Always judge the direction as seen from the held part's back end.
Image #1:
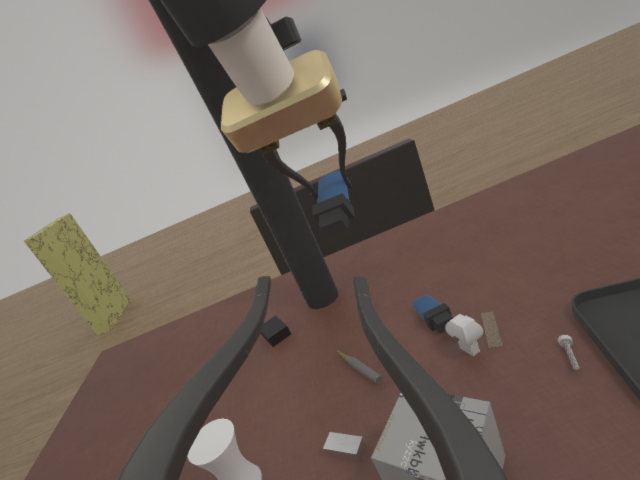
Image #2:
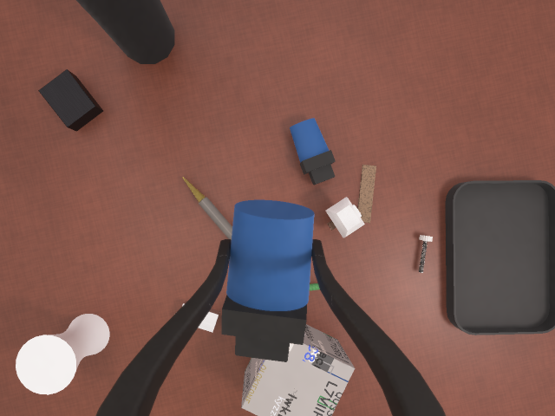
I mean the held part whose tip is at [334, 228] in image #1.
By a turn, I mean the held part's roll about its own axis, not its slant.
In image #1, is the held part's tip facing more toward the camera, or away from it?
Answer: Toward

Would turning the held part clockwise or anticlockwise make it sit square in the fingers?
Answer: Anticlockwise

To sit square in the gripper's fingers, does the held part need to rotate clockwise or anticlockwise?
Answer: Anticlockwise
